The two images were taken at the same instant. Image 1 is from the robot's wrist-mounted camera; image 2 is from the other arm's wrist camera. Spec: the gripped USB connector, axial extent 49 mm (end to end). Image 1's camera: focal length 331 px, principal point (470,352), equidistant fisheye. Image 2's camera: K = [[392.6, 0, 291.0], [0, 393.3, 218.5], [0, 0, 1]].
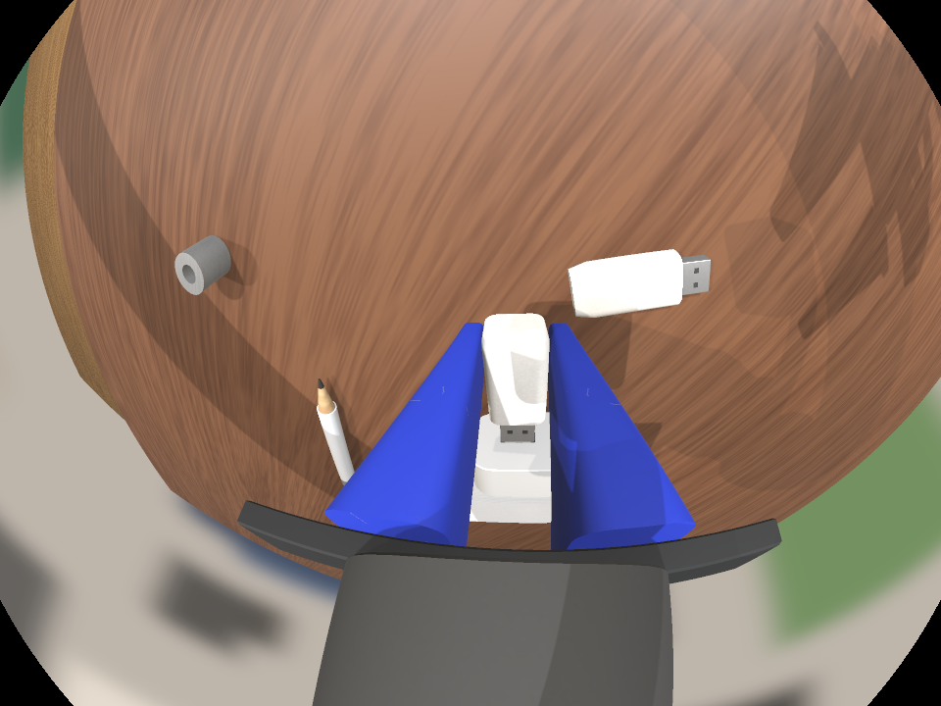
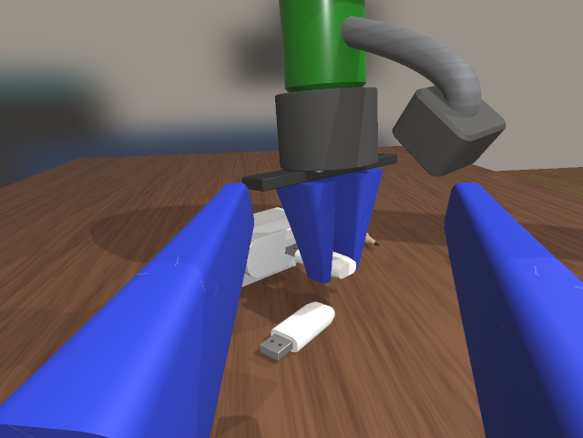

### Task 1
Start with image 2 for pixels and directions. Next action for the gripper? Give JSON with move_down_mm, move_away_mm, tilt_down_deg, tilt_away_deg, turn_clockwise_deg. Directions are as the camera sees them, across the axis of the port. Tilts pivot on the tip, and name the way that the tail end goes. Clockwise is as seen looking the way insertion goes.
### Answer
{"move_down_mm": 0.0, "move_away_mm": 0.0, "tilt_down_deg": 0, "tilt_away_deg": 0, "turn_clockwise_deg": 0}
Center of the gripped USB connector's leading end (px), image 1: (517,437)
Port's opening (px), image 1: (517,437)
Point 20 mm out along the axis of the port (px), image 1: (517,399)
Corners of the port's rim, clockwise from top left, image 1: (500,431), (535,431), (535,442), (500,442)
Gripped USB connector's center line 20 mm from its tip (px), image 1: (517,398)
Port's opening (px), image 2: (292,248)
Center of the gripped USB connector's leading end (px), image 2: (292,248)
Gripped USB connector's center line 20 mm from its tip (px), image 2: (313,256)
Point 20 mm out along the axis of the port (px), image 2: (312,256)
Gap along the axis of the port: 0.2 mm
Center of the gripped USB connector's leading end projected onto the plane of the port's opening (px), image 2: (292,248)
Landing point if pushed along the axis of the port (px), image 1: (517,437)
